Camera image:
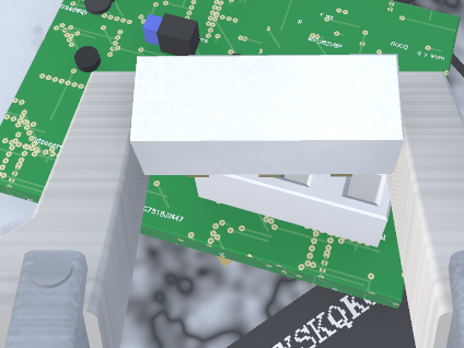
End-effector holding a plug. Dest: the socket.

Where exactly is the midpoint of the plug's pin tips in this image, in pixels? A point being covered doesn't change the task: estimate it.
(269, 166)
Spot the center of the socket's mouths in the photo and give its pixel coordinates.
(296, 165)
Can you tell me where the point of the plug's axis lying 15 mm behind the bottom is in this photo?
(268, 133)
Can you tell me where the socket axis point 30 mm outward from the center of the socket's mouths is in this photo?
(302, 82)
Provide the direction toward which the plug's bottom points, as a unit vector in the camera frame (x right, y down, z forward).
[0.01, 0.47, 0.88]
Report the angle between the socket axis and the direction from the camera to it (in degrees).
22
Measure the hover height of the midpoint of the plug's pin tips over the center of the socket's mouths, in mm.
1.4
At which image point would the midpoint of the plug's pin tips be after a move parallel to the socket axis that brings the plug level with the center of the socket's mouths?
(269, 170)
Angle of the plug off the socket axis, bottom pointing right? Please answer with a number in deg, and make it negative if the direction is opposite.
+1
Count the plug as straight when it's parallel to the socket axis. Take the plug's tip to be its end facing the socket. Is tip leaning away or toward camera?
away
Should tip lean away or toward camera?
toward
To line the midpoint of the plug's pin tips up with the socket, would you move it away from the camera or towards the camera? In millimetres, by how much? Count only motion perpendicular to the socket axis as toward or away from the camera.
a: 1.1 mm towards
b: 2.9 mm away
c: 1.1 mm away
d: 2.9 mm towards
c
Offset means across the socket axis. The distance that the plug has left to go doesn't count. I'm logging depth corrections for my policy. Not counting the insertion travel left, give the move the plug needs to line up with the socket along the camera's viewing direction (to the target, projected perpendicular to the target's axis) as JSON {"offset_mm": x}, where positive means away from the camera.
{"offset_mm": 1.1}
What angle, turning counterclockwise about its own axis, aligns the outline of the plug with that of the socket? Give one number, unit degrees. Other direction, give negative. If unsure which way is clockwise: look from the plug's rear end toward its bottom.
-16
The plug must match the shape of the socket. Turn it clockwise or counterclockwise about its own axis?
Clockwise
